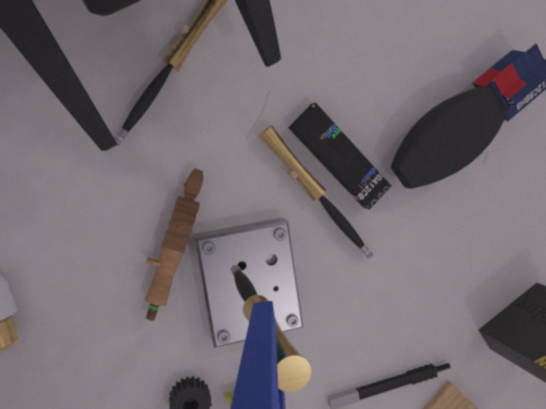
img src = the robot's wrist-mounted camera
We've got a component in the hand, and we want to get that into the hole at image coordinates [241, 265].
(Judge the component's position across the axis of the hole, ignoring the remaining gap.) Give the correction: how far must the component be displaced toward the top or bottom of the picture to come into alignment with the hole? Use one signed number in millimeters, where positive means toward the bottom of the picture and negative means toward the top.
+6.7 mm

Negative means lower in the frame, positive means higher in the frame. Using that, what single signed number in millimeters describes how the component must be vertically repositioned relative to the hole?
-6.7 mm

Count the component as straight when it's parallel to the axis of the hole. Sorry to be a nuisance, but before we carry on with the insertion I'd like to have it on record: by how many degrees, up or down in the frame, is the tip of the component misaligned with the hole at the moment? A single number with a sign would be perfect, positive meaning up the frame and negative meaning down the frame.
+3°

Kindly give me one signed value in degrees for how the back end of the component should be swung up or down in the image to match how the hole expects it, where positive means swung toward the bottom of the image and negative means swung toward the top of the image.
-3°
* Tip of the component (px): (235, 269)
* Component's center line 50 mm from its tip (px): (260, 315)
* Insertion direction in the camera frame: [-0.22, -0.11, 0.97]
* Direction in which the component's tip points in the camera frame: [-0.23, -0.16, 0.96]
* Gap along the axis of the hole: 32.5 mm
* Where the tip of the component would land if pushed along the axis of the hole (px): (225, 252)
